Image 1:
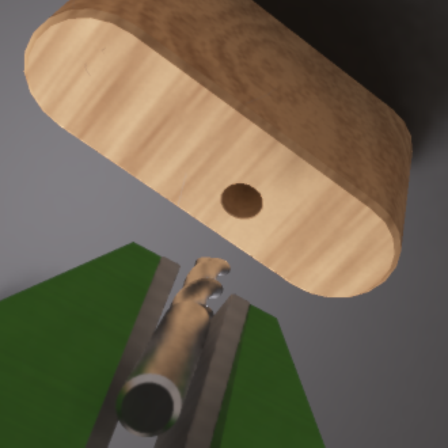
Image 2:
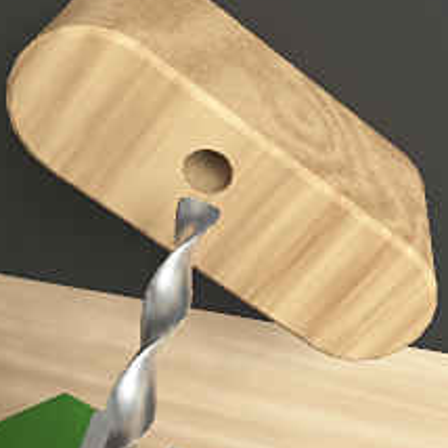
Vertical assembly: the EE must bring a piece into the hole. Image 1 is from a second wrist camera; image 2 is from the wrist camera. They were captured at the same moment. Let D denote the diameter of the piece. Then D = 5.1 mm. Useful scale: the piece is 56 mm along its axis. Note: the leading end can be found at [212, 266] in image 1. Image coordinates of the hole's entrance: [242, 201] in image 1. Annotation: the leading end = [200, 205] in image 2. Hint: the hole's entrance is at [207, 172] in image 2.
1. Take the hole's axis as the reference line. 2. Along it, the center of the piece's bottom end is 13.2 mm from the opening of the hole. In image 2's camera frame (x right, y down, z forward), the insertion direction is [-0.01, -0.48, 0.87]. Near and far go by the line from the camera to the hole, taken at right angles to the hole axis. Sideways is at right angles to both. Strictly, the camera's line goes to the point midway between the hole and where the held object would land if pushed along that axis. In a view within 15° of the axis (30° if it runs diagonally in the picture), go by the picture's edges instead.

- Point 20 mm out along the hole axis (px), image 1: [207, 285]
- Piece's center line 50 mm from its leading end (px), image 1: [159, 383]
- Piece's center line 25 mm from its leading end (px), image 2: [132, 404]
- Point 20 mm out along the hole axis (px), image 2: [181, 252]
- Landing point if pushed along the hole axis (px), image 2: [215, 157]
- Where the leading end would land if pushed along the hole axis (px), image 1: [235, 212]
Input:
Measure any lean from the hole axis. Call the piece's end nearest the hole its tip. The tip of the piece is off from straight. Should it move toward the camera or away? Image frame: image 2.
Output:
away
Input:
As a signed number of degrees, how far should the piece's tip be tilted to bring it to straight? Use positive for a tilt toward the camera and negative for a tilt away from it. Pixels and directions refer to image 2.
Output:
-29°
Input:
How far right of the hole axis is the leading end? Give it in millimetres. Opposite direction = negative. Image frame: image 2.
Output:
+0.4
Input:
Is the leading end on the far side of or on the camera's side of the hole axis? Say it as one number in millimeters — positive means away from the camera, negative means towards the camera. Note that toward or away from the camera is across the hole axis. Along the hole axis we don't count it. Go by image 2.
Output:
-2.5
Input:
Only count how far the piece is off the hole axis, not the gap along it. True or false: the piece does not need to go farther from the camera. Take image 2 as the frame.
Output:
False
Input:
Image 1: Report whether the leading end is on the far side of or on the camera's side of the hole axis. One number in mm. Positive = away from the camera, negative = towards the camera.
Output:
+2.5
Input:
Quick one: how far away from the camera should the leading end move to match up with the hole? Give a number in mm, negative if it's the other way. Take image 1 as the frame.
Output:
-2.5
